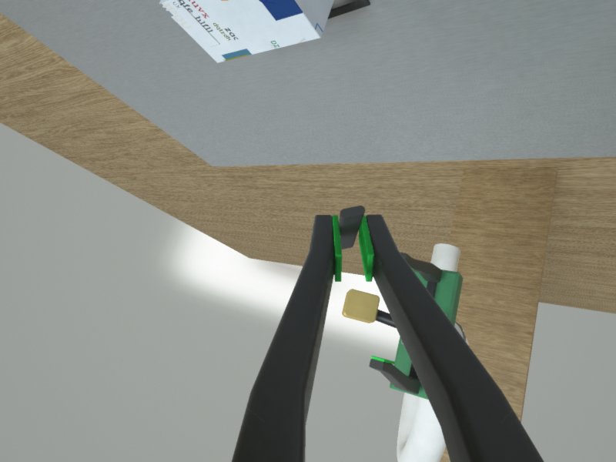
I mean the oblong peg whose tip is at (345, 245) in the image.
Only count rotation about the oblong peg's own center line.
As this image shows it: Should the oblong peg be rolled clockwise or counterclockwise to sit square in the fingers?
Clockwise

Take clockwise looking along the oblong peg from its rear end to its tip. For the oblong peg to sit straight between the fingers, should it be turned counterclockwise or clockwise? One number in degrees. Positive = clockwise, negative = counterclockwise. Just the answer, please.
+11
